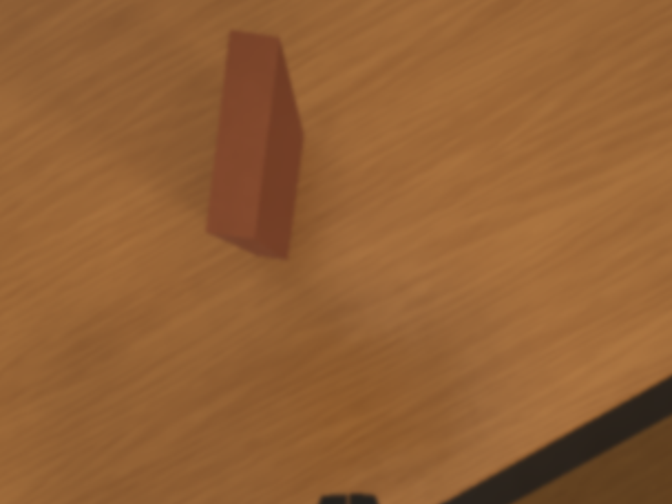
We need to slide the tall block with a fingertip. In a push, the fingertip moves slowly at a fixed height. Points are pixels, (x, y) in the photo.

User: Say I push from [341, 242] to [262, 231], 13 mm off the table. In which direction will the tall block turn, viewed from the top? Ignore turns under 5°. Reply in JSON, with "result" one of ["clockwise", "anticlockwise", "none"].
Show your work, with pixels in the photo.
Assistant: In the photo, it goes mostly left.
The center of mass is at [265, 172]. Projected to the push's height, it's at [277, 190].
The push's line passes below the center of mass.
Pushing left, below the center of mass, turns it clockwise.
Answer: {"result": "clockwise"}
